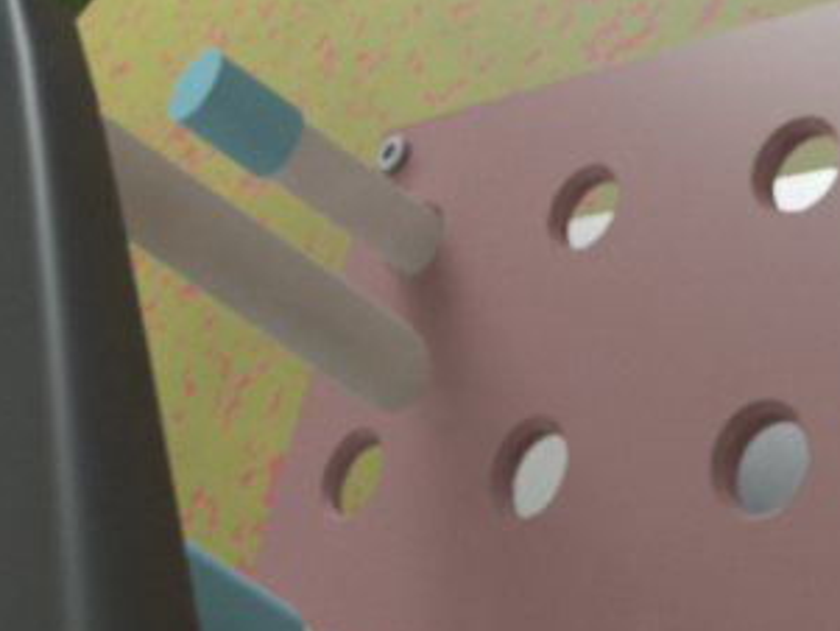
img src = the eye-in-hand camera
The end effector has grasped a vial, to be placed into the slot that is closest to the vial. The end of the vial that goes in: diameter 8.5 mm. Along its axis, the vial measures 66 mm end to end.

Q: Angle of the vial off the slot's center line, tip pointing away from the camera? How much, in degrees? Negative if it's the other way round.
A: 0
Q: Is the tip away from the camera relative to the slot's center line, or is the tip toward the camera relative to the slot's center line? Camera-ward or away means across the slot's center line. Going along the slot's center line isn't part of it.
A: toward
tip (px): (419, 386)
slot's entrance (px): (527, 466)
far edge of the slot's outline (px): (504, 450)
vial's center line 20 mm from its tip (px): (264, 278)
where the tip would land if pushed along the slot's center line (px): (553, 479)
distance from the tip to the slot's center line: 0.4 cm
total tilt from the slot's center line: 0°
